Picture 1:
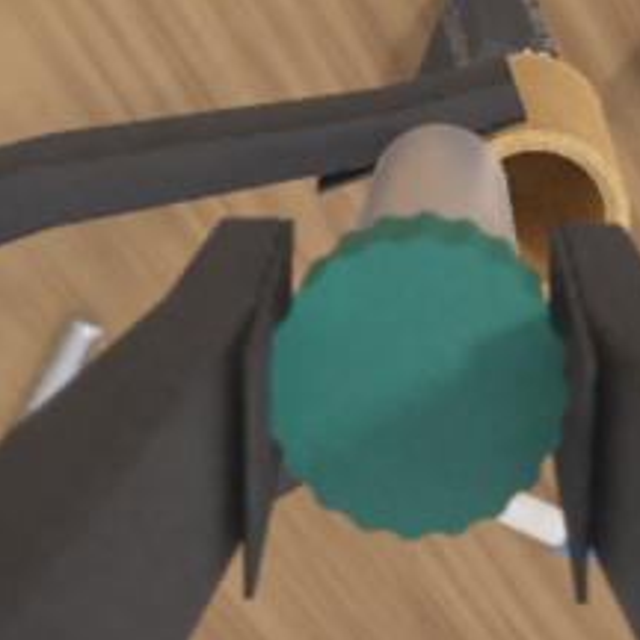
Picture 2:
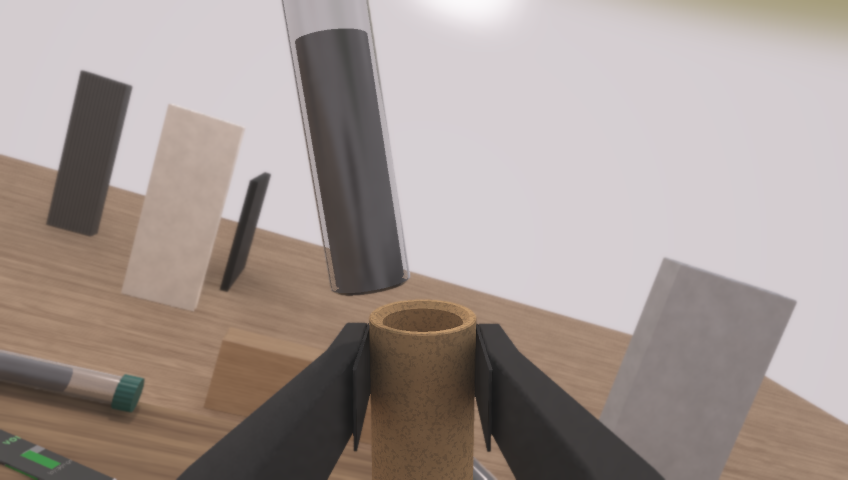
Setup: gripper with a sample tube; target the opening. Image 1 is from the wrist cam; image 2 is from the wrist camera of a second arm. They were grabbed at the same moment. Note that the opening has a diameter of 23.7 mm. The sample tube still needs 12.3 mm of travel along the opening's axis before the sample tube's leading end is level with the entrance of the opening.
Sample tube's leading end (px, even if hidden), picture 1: [439, 190]
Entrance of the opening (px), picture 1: [535, 221]
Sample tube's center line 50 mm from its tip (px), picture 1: [432, 248]
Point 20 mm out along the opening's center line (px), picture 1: [540, 262]
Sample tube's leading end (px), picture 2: [371, 285]
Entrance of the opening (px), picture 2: [422, 315]
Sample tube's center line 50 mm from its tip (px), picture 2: [340, 97]
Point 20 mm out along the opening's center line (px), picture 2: [422, 248]
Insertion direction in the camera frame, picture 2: [0.00, 0.98, 0.19]
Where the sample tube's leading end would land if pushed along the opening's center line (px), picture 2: [371, 329]
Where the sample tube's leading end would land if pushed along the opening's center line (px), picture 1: [441, 168]
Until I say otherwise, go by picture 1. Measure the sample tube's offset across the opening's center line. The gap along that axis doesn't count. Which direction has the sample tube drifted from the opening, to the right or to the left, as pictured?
It has drifted to the left.
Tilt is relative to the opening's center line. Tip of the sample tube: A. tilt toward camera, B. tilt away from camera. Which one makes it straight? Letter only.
A
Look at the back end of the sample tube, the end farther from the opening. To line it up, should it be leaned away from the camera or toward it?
Away
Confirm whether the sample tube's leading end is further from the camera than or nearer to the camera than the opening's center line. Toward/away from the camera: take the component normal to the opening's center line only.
Nearer
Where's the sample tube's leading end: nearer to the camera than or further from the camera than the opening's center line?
Nearer
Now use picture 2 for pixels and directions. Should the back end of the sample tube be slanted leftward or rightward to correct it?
It should be slanted rightward.
